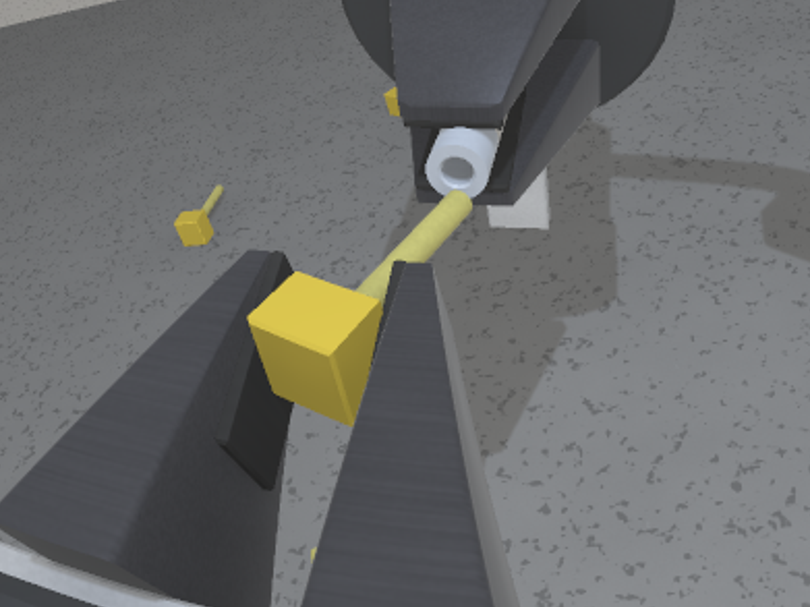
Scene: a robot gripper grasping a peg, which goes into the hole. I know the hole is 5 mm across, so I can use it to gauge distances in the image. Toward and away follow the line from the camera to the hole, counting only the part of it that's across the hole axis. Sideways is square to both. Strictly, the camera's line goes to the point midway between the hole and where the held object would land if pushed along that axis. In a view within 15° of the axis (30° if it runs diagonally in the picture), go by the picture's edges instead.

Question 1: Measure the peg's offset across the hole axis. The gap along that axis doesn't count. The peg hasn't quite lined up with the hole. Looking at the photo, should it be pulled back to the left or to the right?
It should be pulled back to the left.
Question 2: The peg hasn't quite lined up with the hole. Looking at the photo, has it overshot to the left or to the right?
It has overshot to the right.
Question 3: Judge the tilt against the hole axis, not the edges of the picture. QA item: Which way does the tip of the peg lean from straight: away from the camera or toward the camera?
The tip leans 8° toward the camera.
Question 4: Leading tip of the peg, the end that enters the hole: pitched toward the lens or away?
Toward the lens
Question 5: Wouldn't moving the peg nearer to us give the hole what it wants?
Yes
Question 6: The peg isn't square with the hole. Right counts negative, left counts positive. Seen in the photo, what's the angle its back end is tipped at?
17°
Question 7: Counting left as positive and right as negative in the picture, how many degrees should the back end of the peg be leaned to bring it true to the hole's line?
-17°
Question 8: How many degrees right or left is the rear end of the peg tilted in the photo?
17° left.
